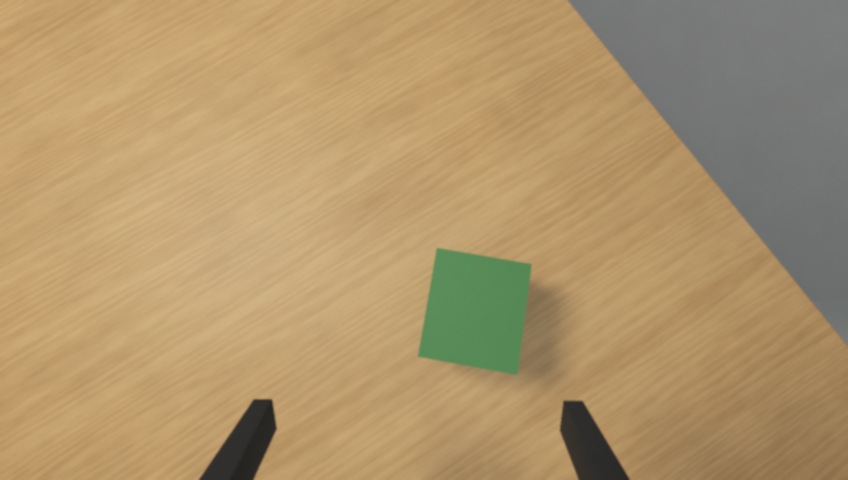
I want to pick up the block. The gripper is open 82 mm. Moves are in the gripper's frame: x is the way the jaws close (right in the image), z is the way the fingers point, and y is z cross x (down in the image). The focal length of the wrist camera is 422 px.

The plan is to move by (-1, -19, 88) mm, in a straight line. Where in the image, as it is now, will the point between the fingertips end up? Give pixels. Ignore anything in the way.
(420, 246)

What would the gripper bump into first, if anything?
The block

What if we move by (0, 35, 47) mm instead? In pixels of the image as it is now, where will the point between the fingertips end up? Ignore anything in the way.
(421, 402)

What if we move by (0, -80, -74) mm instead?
(362, 224)

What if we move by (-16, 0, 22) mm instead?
(373, 367)

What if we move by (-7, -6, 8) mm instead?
(395, 380)

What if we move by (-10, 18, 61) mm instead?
(399, 347)

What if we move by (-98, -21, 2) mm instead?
(63, 348)
